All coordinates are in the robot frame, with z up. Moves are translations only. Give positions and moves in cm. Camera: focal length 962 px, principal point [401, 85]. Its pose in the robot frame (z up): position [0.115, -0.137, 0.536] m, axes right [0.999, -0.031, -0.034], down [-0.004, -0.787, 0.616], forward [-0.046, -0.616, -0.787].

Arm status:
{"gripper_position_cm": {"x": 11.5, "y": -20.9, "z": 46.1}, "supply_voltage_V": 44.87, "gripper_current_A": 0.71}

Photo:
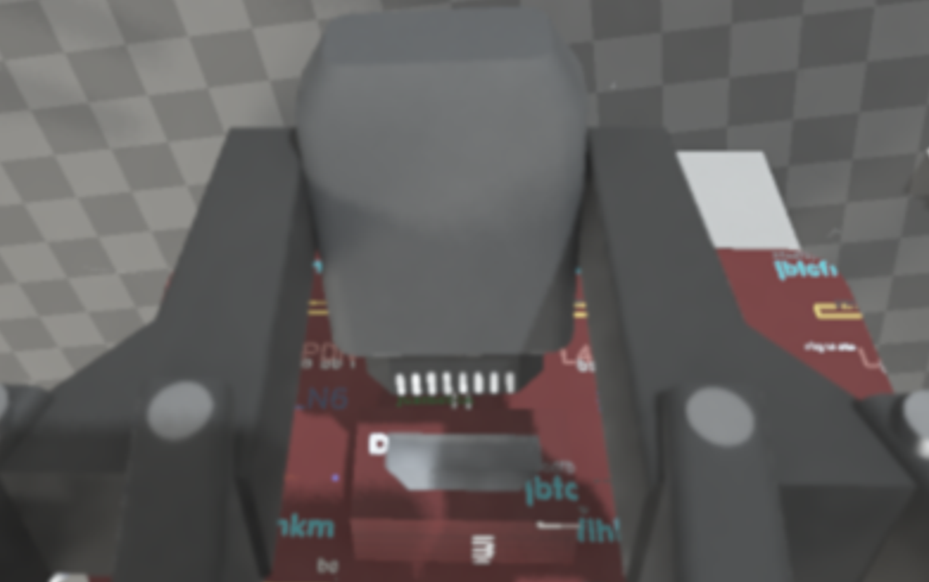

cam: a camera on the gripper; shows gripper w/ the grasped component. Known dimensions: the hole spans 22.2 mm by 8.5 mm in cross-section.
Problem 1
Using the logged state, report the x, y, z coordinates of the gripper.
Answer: {"x": 11.5, "y": -20.9, "z": 46.1}
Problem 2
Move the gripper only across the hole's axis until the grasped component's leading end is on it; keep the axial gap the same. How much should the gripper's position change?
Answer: {"x": 0.1, "y": 0.0, "z": -0.3}
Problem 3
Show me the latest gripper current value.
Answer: 0.71 A
